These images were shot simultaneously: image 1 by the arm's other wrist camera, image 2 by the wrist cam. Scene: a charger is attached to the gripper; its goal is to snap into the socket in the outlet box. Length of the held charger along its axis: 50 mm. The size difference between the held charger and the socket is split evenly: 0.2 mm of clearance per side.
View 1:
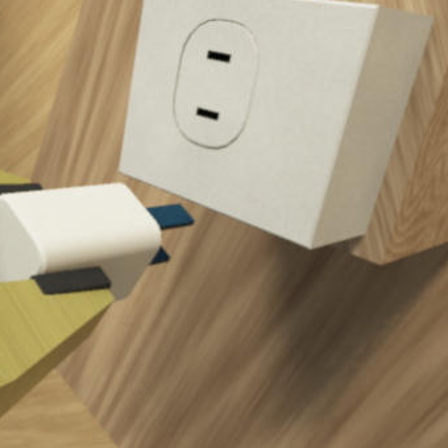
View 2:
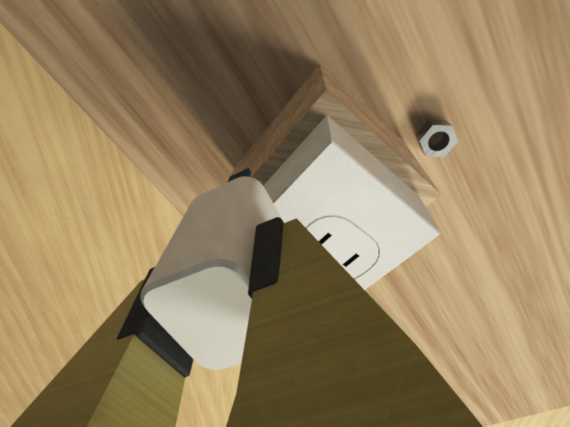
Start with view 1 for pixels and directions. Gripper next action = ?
Turn the charger 24° anticlockwise, as seen from its back end. Move the charger 33 mm toward the top of the picture and 12 mm nearer to the camera. Then slide it straight in.
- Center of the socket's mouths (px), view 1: [213, 85]
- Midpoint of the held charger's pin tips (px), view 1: [174, 232]
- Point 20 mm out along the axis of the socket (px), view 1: [152, 84]
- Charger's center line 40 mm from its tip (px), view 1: [43, 255]
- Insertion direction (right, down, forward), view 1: [0.75, -0.17, 0.64]
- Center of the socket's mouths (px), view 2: [337, 250]
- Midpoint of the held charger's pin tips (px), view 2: [251, 191]
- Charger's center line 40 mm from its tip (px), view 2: [226, 285]
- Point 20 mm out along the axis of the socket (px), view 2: [342, 293]
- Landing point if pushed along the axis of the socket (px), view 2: [252, 187]
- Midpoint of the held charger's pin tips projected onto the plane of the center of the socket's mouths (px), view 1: [182, 231]

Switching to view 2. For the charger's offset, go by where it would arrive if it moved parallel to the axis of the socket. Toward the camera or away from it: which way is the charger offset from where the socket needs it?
Toward

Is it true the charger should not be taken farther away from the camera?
No
